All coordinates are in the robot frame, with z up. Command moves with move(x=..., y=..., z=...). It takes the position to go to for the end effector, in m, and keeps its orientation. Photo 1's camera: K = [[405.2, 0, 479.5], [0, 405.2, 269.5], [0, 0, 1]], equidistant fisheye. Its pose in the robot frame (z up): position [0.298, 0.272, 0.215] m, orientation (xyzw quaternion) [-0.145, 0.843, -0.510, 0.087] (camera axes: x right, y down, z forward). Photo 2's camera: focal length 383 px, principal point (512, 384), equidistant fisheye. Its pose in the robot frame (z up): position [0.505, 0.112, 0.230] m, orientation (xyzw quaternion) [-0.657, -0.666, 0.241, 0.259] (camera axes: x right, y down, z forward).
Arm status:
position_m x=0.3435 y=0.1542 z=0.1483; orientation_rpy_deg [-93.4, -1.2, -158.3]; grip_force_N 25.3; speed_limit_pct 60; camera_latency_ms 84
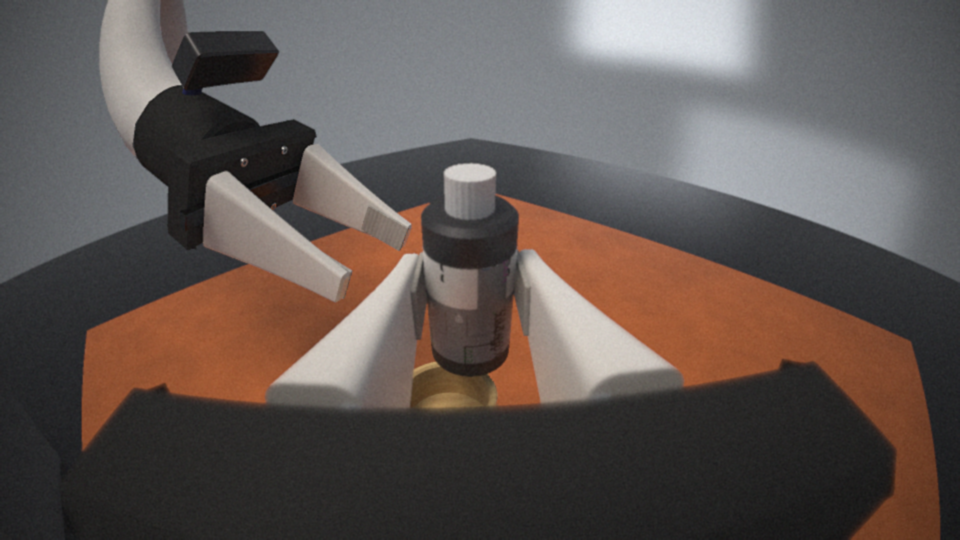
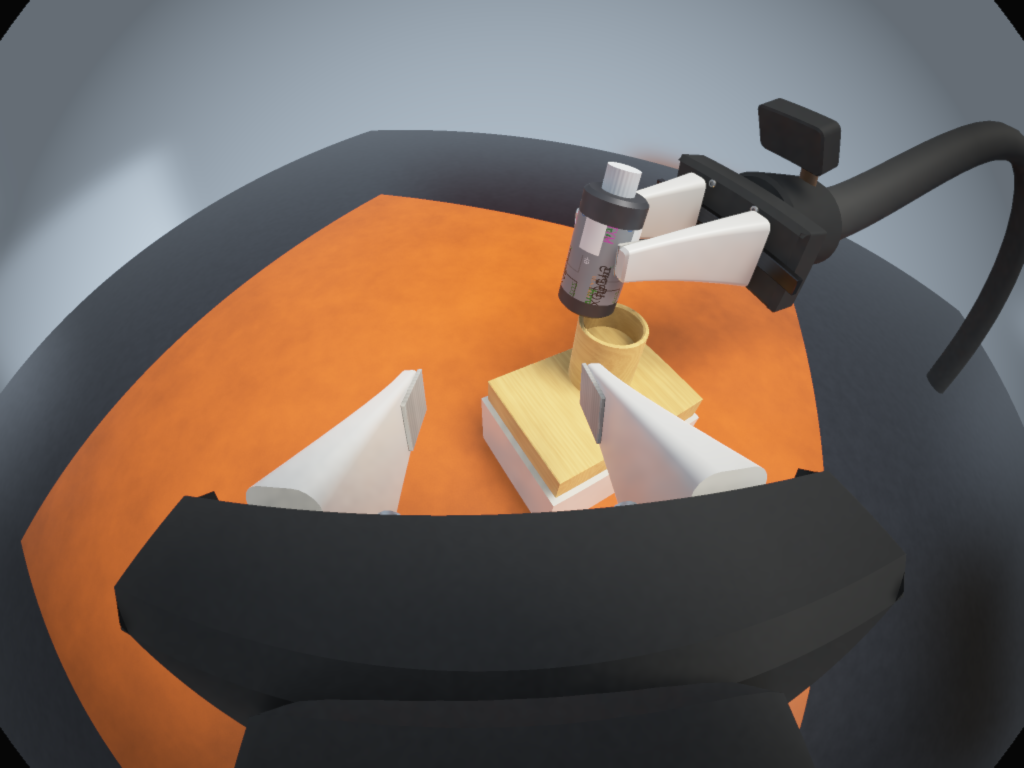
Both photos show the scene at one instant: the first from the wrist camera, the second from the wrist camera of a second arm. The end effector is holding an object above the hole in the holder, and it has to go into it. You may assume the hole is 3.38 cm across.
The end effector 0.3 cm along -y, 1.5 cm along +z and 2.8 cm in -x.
move(x=0.3155, y=0.1512, z=0.1633)
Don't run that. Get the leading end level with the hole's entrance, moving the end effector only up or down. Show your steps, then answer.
Now at x=0.3435 y=0.1542 z=0.1483
Move by x=0.0000 y=0.0000 z=-0.0092
x: 0.3435 + 0.0000 = 0.3435
y: 0.1542 + 0.0000 = 0.1542
z: 0.1483 - 0.0092 = 0.1391
Answer: move(x=0.3435, y=0.1542, z=0.1391)
